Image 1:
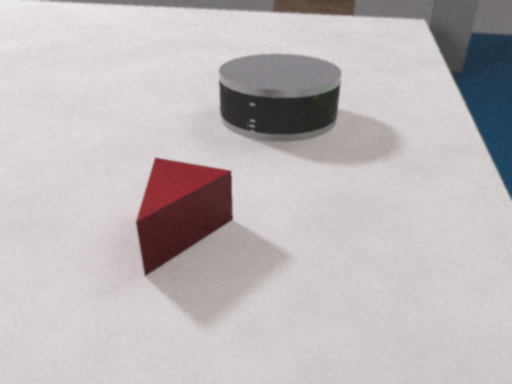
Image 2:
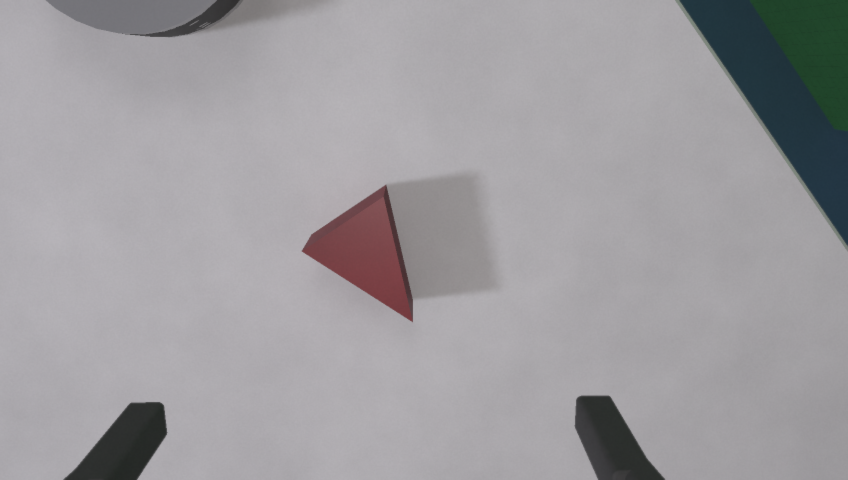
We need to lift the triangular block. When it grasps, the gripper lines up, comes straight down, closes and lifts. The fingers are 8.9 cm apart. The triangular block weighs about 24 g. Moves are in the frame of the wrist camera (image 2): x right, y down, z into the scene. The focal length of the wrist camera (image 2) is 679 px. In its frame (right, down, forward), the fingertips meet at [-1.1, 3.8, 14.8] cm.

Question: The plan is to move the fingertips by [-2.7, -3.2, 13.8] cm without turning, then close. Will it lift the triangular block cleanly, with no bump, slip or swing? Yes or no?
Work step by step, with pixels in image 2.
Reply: Open fingertips: [225, 255] and [437, 252]
Their height above the table: 1.0 cm
Way in: clear.
The fingers overlap it by 1.8 cm from their tips.
Width at the pads: 2.9 cm
Once gripped, the pads press on it about 20° from head-on.
Weight: about 24 g
Center of mass: [368, 248], 0.5 cm horizontally from the middle of where it's gripped
The pads can hold that.
Answer: Yes

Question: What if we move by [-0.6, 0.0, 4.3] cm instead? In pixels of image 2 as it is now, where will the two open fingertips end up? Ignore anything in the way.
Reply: [202, 378] and [519, 373]

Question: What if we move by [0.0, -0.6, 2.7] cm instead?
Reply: [206, 365] and [551, 360]

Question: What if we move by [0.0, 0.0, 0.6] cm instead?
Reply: [176, 411] and [569, 405]

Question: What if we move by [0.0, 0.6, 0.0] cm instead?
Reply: [166, 447] and [574, 441]

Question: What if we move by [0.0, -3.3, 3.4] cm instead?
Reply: [215, 261] and [546, 257]

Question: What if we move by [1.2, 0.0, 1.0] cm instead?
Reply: [233, 407] and [616, 401]
